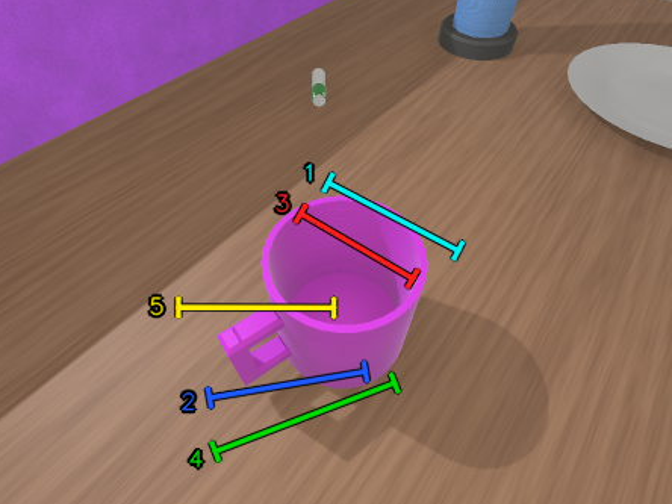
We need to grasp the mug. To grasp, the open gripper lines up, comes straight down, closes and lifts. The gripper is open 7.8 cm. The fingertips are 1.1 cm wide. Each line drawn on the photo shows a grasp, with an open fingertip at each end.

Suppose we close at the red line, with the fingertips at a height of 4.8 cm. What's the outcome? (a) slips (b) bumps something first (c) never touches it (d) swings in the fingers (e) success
b
